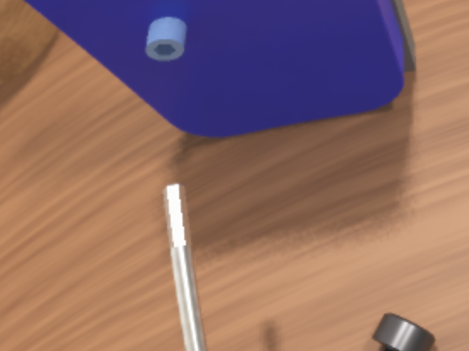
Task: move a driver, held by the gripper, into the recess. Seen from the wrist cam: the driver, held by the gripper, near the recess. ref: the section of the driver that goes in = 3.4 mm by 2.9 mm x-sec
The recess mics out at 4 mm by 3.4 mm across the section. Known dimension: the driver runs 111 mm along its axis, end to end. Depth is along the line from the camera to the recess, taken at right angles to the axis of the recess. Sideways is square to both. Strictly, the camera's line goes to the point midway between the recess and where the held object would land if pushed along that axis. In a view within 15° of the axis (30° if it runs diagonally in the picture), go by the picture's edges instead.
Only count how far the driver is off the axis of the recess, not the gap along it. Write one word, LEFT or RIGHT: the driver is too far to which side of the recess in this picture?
RIGHT
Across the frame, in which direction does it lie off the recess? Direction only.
right
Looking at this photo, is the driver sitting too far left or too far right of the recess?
It's sitting too far right.
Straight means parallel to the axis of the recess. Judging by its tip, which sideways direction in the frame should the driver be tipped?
Right
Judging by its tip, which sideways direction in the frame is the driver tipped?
Left
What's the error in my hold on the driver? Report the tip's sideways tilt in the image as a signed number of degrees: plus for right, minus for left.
-10°
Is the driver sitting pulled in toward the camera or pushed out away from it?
Pulled in toward the camera, 3 mm.
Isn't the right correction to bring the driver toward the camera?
No
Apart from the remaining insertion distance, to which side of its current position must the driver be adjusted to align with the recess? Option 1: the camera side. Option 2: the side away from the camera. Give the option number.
2
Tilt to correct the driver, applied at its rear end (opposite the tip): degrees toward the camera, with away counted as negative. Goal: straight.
8°
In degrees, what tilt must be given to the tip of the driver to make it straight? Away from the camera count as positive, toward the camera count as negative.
+8°
